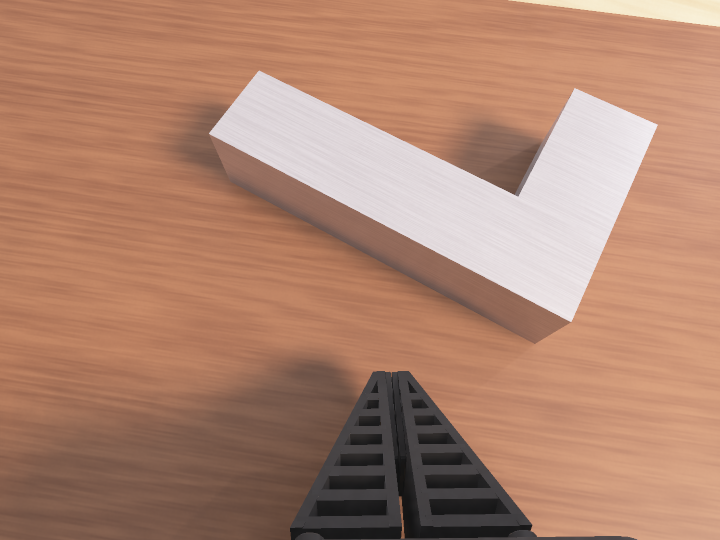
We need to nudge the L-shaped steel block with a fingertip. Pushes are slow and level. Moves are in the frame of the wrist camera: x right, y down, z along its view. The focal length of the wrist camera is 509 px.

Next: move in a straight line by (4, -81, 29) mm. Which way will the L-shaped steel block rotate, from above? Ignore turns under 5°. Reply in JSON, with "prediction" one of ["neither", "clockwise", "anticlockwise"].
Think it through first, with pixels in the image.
The push goes from (390, 390) to (395, 121).
In the image, it goes mostly up.
The center of mass is at (445, 200). Projected to the push's height, it's at (448, 194).
The push's line passes left of the center of mass.
Pushing up, left of the center of mass, turns it clockwise.
Answer: {"prediction": "clockwise"}

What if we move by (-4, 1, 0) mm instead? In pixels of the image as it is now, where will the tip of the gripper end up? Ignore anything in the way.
(375, 396)

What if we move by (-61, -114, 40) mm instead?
(207, 35)
